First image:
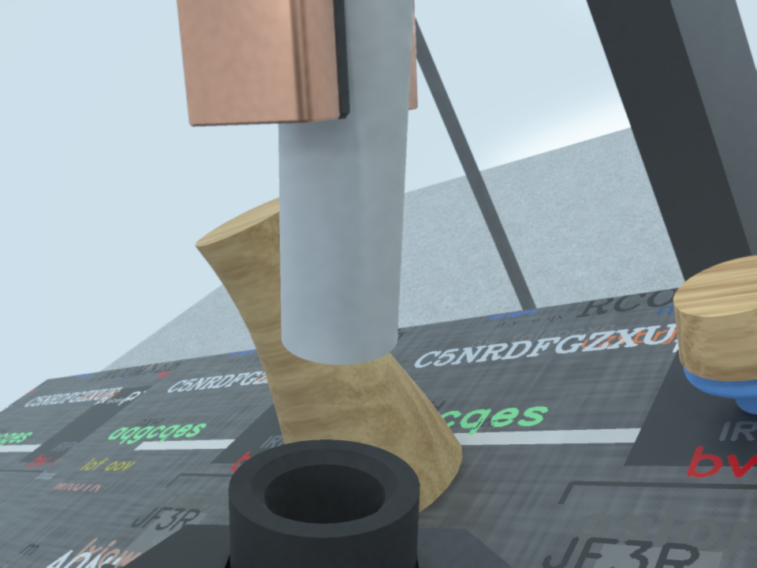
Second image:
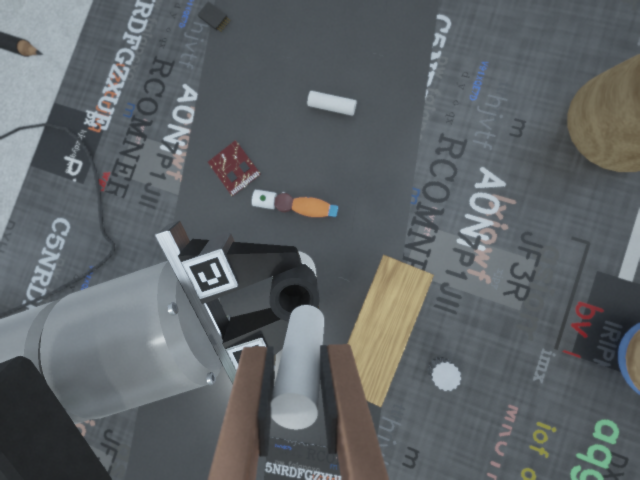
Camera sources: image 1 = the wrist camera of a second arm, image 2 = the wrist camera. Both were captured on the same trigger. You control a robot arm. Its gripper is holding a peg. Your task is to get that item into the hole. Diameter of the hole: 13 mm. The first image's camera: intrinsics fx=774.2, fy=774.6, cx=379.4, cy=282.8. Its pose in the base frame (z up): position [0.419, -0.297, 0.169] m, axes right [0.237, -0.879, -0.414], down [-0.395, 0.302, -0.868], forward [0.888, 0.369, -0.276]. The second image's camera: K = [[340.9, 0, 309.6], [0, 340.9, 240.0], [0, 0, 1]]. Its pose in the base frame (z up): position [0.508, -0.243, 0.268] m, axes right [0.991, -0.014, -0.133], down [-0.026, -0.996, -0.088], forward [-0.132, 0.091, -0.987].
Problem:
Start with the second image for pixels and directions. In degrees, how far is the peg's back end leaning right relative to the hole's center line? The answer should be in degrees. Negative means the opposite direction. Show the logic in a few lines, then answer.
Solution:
Tip at (307, 319)
30 mm back along its center line: (297, 381)
If it were straight, that would be at (310, 378)
The difference has a component of 13.0 px left
At about 3.56 px/mm, that's 13.0 / 3.56 = 3.7 mm
Its back end leans asin(3.7 / 30) = 7° that way, so its tip points right
So: -7

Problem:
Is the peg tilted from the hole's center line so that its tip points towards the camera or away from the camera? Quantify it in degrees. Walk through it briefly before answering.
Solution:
If it were straight, the peg would be seen about 32° from end-on
It's seen about 35° from end-on
Its back end leans 35 - 32 = 3° away from the camera, so its tip points towards the camera
So: Towards, 3°

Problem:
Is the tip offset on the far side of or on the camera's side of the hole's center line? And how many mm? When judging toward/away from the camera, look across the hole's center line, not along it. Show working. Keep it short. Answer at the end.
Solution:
The second image: tip at (307, 319), hole at (294, 300)
The first image: tip at (339, 337), hole at (325, 482)
Let g be the gap along the axis, d the offset away from the second image's camera, and s the offset to the right in the second image
s ≈ 4.6 mm
In the second image it looks 6.9 mm out along the axis: 0.49 g + 0.87 d - 0.03 s = 6.9
In the first image it looks 15.1 mm out along the axis: 0.87 g - 0.17 d + 0.46 s = 15.1
Solving: g = 14.9 mm, d = -0.3 mm
So: Camera's side, 0.3 mm

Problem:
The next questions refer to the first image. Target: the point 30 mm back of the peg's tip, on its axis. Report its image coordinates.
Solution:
(344, 45)

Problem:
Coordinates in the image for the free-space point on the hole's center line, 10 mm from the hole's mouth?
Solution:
(326, 395)

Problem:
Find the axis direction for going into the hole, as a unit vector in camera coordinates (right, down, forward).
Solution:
[-0.03, 0.97, 0.26]

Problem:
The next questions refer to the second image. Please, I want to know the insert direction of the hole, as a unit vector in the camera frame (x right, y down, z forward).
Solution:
[-0.04, -0.33, 0.94]

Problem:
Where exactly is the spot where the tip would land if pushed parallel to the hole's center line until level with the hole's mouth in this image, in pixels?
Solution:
(305, 299)

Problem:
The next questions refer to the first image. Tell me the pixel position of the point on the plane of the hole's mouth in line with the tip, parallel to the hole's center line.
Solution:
(337, 462)

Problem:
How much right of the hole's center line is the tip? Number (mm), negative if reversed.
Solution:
1.3

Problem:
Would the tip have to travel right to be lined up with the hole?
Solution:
No
